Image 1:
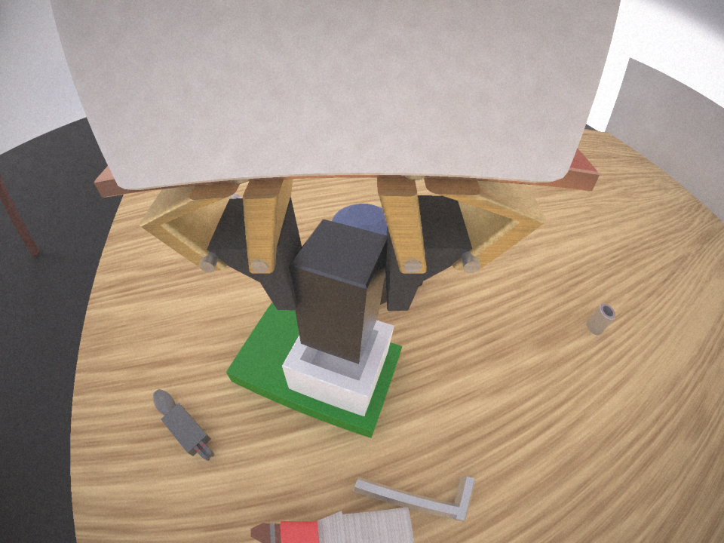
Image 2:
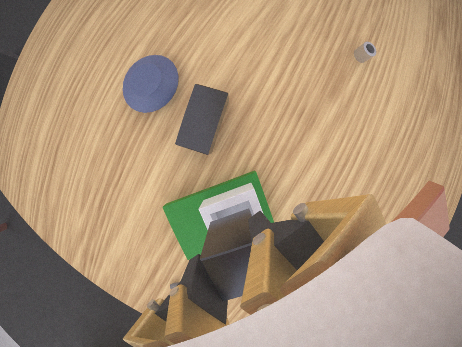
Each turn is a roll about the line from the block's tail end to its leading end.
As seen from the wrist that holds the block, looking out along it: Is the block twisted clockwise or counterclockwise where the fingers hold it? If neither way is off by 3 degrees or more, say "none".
Clockwise
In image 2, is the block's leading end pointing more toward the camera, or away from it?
Away
